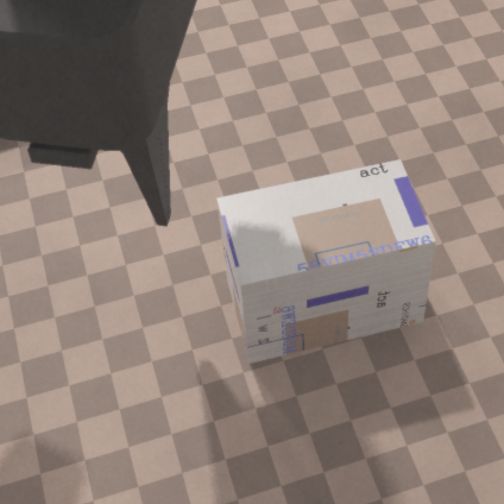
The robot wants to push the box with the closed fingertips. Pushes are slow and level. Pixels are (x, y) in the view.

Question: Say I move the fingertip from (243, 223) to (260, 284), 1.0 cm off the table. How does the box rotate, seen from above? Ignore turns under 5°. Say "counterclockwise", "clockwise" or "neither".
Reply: counterclockwise
